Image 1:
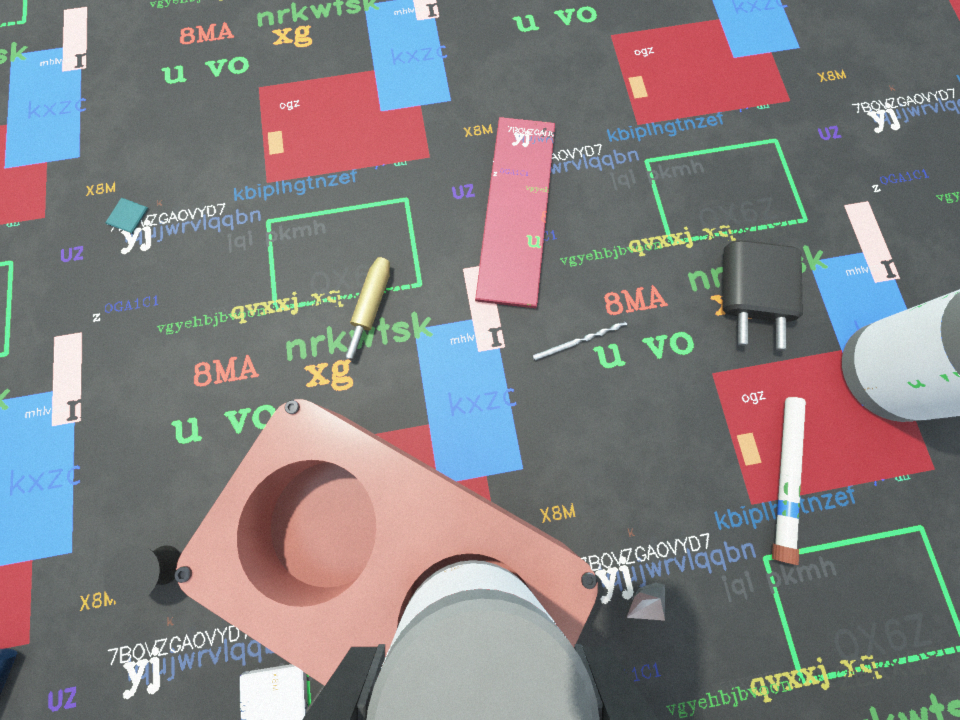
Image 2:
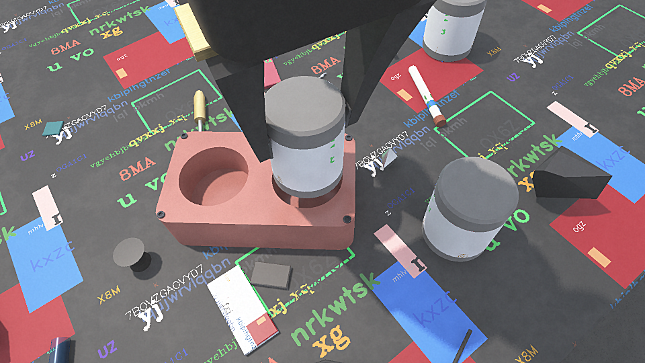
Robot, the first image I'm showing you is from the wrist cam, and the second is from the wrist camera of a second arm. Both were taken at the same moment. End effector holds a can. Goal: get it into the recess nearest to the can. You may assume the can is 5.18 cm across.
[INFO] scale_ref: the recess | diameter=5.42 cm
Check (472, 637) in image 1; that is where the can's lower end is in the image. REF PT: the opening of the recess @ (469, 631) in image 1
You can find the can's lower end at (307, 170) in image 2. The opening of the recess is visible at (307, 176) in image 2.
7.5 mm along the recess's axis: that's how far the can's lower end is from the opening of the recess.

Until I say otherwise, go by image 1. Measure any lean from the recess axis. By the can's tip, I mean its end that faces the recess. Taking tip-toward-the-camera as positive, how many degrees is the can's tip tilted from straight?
-2 degrees

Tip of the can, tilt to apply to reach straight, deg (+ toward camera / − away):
2°
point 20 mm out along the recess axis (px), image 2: (305, 161)
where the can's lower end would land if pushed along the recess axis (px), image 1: (472, 631)
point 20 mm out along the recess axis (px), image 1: (468, 650)

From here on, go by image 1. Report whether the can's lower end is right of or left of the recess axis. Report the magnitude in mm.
1.3 mm right

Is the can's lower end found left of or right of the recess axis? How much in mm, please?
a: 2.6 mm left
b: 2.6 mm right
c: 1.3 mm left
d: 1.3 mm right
d

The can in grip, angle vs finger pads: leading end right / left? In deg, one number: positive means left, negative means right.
3

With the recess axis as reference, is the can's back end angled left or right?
right

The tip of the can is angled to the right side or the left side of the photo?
It is angled to the left side.
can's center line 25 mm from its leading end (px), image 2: (306, 148)
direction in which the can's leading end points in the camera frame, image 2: [0.01, 0.58, 0.81]

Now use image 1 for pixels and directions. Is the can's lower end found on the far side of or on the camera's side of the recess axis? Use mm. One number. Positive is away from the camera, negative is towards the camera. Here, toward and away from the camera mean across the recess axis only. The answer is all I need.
-0.1
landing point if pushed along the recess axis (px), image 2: (308, 176)

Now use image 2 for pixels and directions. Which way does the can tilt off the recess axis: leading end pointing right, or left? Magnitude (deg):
2 degrees left

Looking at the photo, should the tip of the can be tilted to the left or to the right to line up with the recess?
To the right.
